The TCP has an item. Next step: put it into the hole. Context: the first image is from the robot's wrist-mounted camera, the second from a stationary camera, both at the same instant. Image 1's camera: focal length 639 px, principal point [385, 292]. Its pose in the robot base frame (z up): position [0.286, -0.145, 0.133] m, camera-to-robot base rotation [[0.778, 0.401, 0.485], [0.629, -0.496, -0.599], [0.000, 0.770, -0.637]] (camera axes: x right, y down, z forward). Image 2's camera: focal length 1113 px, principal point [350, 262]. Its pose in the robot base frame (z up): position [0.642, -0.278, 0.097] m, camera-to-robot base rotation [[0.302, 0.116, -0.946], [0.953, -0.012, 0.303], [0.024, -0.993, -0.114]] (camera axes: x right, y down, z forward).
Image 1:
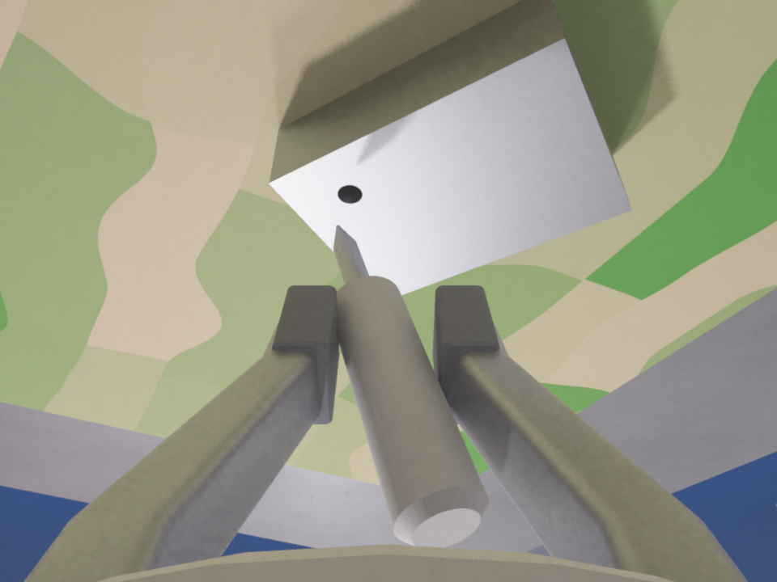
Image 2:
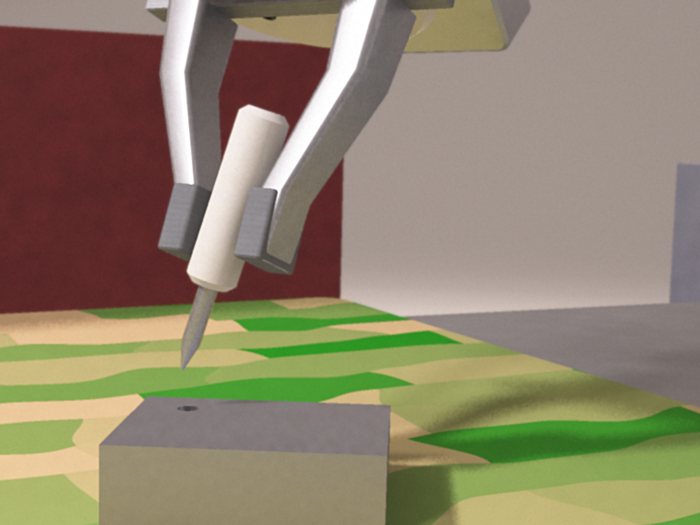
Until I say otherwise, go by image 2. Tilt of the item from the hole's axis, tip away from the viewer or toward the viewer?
Away
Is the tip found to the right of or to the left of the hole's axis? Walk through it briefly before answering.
Tip at [181, 369], hole at [188, 408]
Gap along the axis ≈ 10.5 mm
Pushed straight in, it lands at [181, 407]
Its miss has a component of 6.5 px to the left
Scale that way ≈ 3.66 px/mm
Offset = 6.5 / 3.66 = 1.8 mm
Answer: Left
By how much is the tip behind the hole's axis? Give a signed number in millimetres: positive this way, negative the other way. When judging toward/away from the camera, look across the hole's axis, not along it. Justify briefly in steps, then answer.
Image 2: tip at [181, 369], hole at [188, 408]
Image 1: tip at [337, 226], hole at [349, 194]
Let g be the gap along the axis, d the offset away from image 2's camera, and s the offset to the right in image 2
s ≈ -1.8 mm
In image 2 it looks 10.5 mm out along the axis: 0.97 g + 0.24 d = 10.5
In image 1 it looks -2.3 mm across the axis (right is positive): -0.73 d + 0.69 s = -2.3
Solving: g = 10.5 mm, d = 1.4 mm
Answer: 1.4
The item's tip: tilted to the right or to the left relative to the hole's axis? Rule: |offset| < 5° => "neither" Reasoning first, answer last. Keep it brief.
Tip at [181, 369]
50 mm back along its center line: [238, 198]
If it were straight, that would be at [183, 188]
The difference has a component of 54.9 px to the right
At about 3.73 px/mm, that's 54.9 / 3.73 = 14.7 mm
Its rear end leans asin(14.7 / 50) = 17° that way, so its tip points to the left
Answer: Left
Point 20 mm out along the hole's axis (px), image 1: [346, 257]
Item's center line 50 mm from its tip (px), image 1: [398, 394]
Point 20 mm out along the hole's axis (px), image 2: [188, 336]
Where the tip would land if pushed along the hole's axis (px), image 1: [339, 194]
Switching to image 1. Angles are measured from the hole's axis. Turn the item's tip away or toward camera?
toward
